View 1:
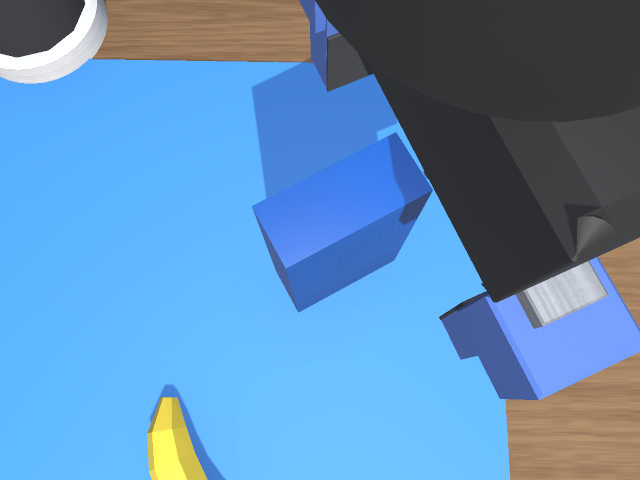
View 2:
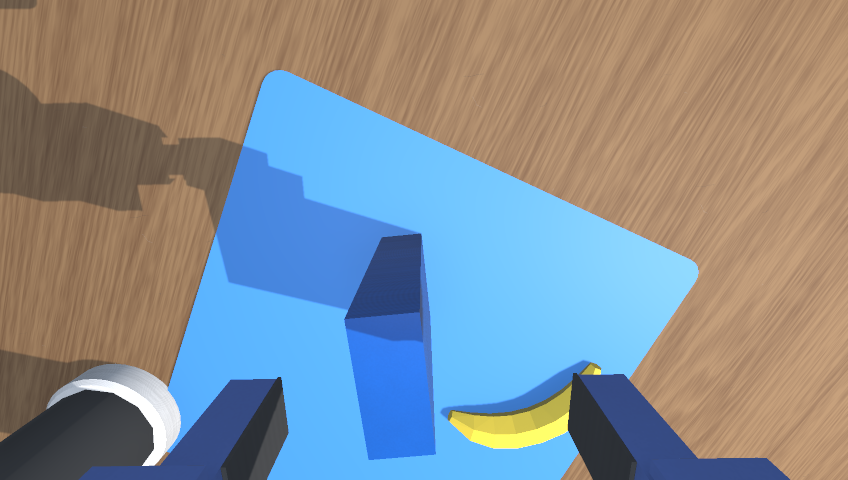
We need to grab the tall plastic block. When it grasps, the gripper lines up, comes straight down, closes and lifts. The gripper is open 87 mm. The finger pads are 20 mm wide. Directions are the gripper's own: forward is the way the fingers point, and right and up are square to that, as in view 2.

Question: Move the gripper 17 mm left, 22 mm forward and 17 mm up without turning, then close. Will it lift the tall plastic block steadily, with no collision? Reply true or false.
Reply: false
